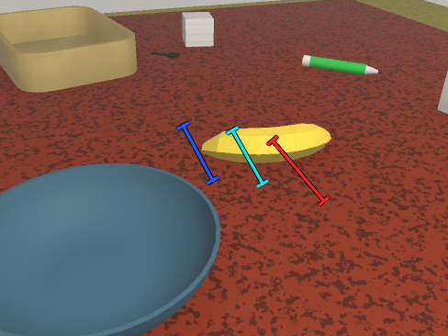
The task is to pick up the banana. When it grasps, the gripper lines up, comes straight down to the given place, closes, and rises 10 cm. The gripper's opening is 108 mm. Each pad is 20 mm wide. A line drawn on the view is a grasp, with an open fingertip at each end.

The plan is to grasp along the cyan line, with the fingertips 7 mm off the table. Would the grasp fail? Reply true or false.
false
